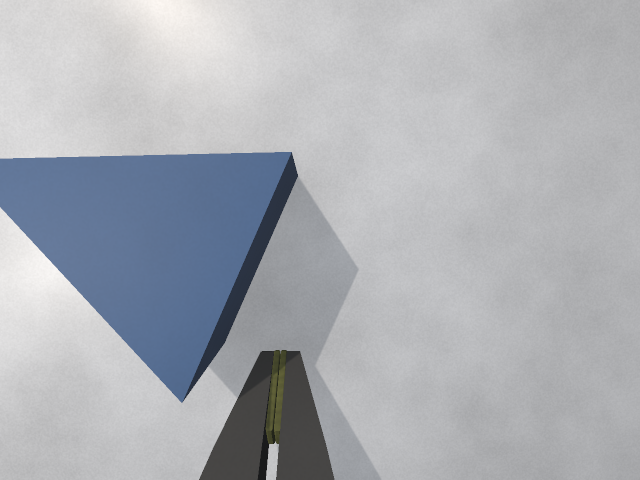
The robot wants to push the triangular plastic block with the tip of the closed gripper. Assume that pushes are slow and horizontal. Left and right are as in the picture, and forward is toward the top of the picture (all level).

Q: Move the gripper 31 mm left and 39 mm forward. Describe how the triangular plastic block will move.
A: It slides, and turns clockwise by about 25° (seen from above).
